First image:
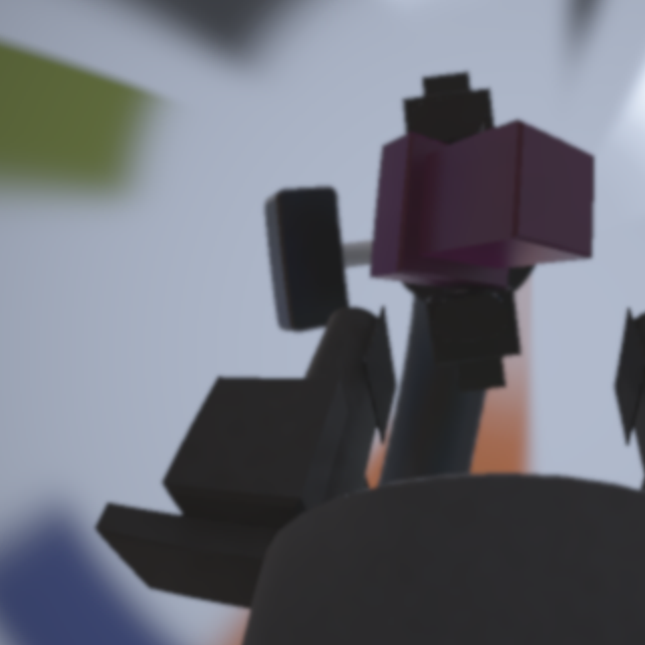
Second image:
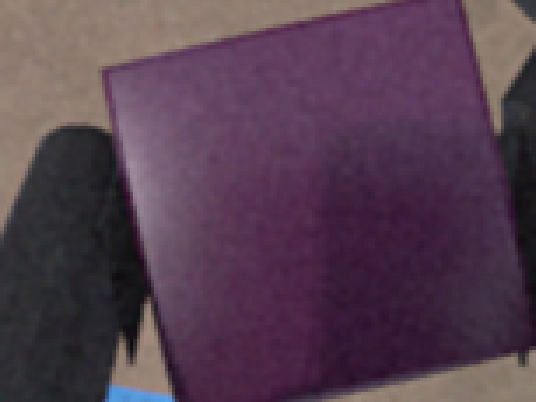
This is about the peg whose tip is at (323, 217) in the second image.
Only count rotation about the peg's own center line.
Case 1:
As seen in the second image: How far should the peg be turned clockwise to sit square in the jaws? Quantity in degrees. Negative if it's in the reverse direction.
13

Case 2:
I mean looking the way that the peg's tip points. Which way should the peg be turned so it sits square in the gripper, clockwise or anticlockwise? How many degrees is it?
13° clockwise

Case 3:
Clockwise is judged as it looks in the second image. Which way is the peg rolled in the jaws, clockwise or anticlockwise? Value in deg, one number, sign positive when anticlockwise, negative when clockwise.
13

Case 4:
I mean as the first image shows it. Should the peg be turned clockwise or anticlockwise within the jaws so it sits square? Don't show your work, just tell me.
Anticlockwise
